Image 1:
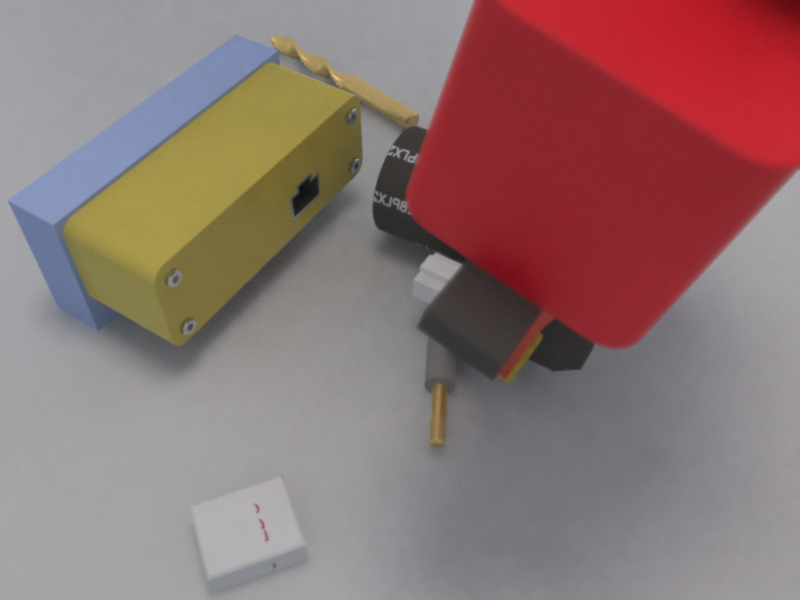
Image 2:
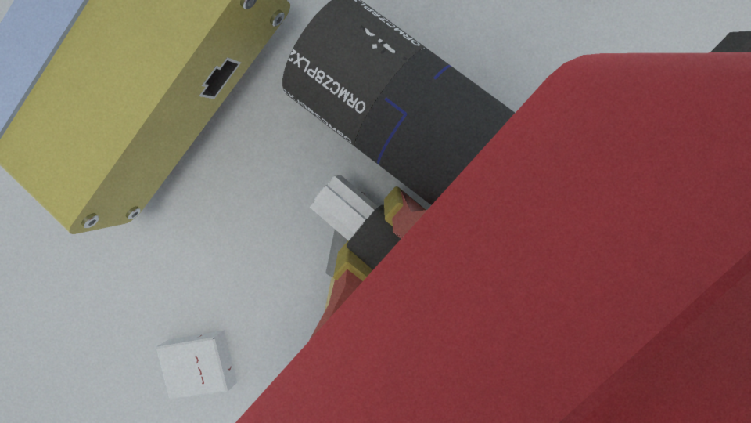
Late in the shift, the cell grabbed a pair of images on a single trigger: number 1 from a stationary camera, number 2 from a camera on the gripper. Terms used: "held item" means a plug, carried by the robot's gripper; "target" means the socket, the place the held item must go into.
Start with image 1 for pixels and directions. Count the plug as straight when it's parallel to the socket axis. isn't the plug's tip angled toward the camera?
yes
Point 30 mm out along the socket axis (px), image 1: [392, 236]
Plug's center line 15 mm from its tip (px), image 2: [364, 224]
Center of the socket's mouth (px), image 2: [220, 78]
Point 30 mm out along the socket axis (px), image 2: [297, 148]
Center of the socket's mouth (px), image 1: [305, 196]
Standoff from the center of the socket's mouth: 42.9 mm
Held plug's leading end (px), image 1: [423, 273]
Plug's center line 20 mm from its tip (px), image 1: [489, 304]
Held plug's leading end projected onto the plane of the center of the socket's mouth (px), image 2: [217, 92]
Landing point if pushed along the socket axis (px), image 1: [297, 214]
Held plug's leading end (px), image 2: [324, 190]

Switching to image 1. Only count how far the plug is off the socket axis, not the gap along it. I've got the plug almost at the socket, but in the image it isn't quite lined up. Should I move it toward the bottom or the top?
top

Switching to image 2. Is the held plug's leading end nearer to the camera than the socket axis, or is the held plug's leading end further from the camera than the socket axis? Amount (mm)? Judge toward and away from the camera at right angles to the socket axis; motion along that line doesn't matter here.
4.5 mm further

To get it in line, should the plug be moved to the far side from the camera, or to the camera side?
To the camera side, 4.5 mm.
